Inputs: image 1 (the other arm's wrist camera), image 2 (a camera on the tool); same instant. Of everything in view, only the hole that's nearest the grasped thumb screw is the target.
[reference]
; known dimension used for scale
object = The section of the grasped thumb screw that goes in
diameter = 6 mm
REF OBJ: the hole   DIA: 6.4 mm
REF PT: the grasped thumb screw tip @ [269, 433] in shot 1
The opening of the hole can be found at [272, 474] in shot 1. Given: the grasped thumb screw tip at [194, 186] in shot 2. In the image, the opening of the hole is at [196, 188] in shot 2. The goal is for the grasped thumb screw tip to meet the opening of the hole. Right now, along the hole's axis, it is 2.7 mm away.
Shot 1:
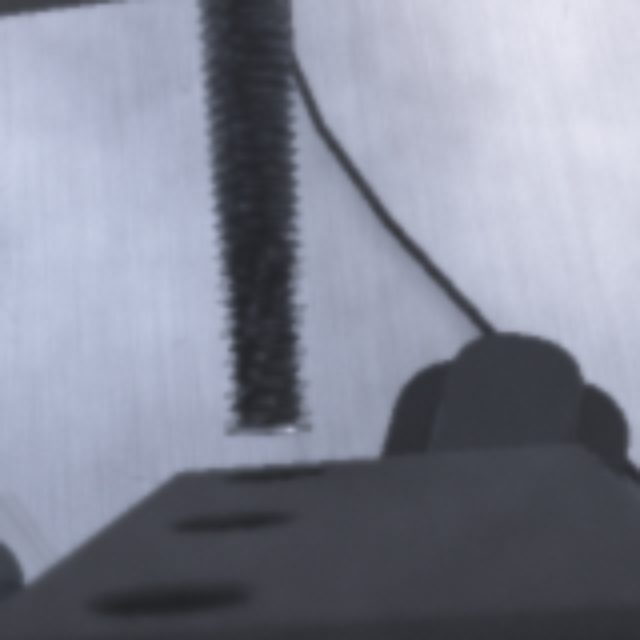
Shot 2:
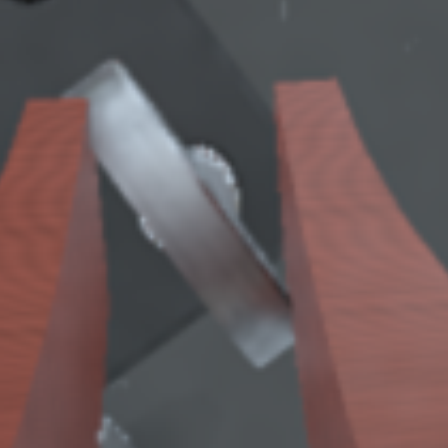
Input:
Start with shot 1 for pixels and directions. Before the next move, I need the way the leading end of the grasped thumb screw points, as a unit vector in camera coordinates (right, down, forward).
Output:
[0.06, 0.99, 0.16]
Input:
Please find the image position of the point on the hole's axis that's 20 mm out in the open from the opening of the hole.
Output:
[247, 158]
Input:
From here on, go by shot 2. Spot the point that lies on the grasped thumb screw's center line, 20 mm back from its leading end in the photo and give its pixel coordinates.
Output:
[190, 198]
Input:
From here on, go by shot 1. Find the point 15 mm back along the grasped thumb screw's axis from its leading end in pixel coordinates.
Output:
[255, 195]
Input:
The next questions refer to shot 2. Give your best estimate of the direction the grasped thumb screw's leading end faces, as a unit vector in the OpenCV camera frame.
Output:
[0.07, 0.06, 1.00]
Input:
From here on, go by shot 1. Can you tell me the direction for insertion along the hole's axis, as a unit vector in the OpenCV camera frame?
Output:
[0.08, 0.98, 0.19]
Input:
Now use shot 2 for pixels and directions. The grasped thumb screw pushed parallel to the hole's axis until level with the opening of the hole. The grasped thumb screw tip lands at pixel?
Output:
[194, 186]
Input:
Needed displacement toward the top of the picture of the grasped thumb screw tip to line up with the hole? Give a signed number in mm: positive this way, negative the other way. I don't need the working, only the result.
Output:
0
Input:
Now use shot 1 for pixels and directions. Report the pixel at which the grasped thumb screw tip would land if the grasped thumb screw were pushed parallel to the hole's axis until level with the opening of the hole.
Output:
[272, 475]
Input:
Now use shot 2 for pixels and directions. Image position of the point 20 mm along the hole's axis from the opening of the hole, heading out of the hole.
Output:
[191, 189]
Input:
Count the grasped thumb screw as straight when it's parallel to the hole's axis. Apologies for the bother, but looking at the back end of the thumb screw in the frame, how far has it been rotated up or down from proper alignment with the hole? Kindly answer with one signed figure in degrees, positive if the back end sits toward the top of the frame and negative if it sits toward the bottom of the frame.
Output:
-2.0°
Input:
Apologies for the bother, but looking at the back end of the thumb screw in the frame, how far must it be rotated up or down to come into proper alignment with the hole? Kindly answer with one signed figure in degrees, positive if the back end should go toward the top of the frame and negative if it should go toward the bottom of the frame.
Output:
+2.0°
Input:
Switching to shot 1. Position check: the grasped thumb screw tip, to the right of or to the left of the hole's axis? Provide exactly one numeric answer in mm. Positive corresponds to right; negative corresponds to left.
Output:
0
